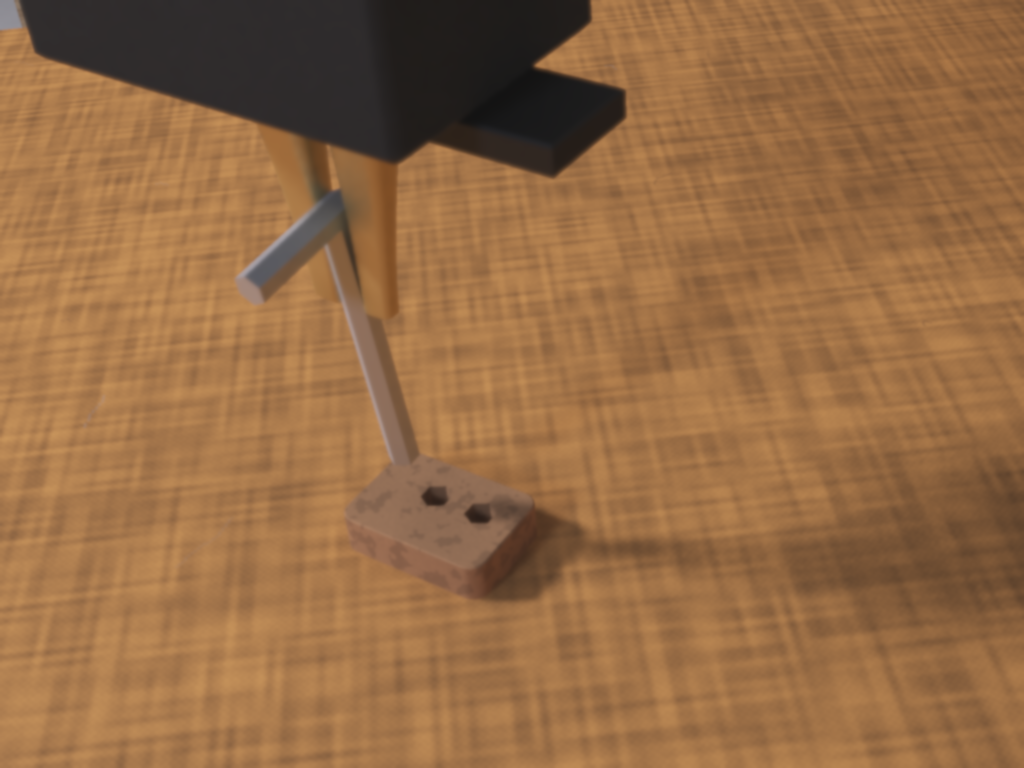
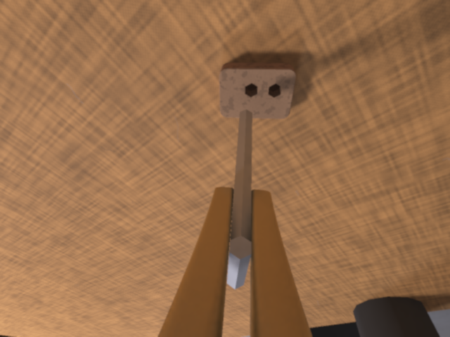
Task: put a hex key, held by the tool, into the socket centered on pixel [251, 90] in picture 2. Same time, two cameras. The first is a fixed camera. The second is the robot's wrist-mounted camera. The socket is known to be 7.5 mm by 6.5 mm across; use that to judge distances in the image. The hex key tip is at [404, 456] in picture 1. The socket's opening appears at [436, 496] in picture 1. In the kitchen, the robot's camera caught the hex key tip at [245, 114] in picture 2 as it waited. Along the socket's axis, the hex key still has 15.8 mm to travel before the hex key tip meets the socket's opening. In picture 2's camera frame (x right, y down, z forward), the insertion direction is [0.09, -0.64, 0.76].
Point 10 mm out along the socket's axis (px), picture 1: [432, 463]
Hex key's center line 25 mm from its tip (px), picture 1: [381, 376]
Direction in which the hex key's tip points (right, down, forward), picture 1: [0.14, 0.70, 0.70]
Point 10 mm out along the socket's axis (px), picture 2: [251, 98]
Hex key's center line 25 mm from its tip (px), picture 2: [244, 150]
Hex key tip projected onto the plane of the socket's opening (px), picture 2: [246, 101]
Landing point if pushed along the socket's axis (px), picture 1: [413, 508]
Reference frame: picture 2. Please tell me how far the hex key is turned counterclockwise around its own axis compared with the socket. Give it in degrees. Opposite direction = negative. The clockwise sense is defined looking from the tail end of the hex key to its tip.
-2
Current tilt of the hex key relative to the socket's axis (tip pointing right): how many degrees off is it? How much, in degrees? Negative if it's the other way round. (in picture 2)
0
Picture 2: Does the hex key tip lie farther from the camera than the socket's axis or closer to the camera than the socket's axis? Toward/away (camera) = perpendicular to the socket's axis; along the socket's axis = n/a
Farther
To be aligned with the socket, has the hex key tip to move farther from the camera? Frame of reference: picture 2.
No
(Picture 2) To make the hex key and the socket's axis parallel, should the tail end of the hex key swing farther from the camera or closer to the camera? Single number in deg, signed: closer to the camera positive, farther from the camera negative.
8
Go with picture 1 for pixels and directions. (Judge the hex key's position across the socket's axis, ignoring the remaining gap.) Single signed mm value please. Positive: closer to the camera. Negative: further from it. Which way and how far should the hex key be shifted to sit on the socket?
-3
